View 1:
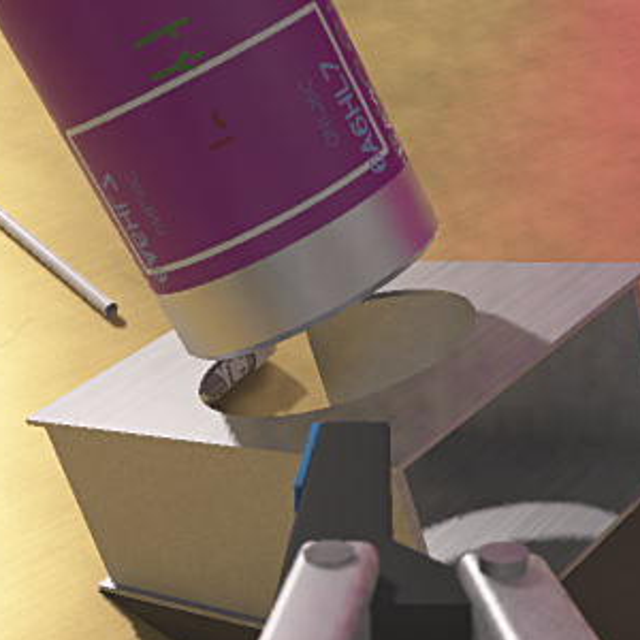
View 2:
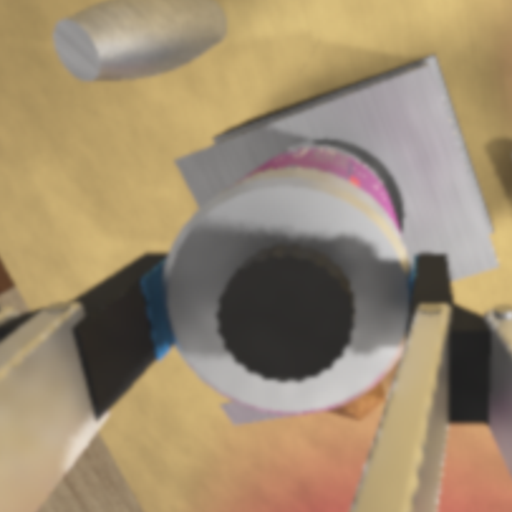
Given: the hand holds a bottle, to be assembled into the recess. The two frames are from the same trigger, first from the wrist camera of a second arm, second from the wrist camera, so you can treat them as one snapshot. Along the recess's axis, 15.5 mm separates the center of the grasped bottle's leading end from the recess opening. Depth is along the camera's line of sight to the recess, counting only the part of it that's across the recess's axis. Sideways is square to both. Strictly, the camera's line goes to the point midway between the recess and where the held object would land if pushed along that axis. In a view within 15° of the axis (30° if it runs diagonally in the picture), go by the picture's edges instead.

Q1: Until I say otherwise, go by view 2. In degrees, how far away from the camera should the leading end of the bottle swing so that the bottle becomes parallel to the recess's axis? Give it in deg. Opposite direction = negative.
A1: -11
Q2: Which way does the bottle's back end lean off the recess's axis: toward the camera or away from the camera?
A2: Toward
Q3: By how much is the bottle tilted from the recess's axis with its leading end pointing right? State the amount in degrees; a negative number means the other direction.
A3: -3
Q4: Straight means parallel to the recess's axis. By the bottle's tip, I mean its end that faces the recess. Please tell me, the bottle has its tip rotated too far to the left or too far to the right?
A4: Too far to the left.
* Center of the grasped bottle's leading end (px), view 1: [315, 291]
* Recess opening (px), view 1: [336, 348]
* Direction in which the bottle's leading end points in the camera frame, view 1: [0.43, 0.82, 0.38]
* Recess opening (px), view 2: [331, 213]
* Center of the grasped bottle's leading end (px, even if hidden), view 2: [319, 220]
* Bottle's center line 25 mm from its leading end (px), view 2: [315, 232]
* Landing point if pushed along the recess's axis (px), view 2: [325, 209]
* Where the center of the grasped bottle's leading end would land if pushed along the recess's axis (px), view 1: [335, 353]
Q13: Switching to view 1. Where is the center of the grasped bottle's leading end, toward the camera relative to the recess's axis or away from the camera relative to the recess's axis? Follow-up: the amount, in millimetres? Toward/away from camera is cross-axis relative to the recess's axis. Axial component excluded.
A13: Toward, 2.7 mm
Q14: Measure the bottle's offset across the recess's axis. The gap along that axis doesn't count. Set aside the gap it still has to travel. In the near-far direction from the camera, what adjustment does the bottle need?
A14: Move it farther from the camera.
